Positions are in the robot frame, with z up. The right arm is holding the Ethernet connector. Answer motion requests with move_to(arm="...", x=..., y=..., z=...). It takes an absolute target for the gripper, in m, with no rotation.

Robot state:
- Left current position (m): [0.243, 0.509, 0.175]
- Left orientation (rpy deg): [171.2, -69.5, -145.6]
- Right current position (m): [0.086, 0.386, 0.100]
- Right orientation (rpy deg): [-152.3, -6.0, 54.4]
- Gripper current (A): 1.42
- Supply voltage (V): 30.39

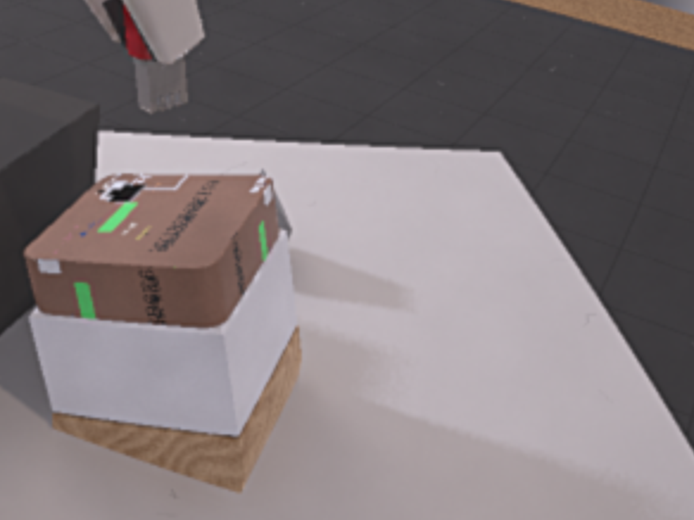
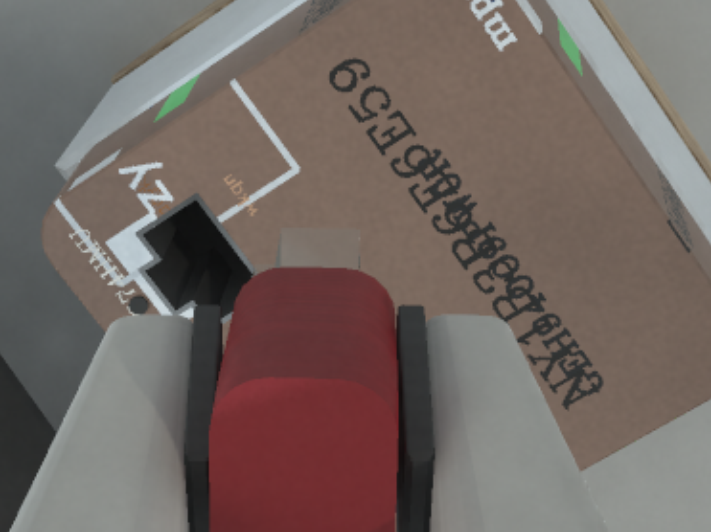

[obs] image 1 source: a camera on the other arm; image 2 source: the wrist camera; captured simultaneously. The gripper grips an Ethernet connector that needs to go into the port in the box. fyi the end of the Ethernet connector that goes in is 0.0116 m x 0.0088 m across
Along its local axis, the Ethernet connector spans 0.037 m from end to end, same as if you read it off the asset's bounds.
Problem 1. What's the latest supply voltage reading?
30.39 V

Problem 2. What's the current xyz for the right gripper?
[0.086, 0.386, 0.100]
